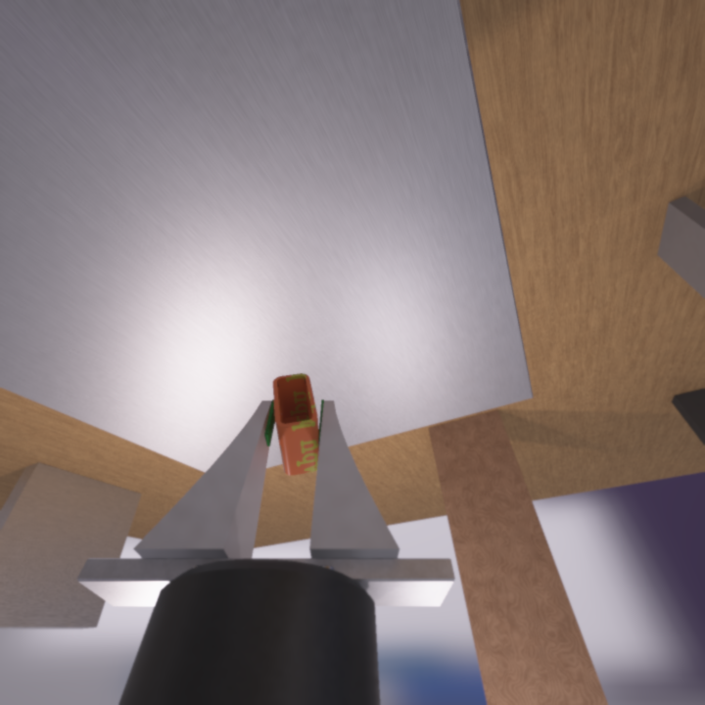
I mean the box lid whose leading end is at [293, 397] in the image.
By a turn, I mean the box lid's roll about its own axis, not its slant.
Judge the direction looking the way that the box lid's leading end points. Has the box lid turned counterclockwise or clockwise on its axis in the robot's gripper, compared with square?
clockwise
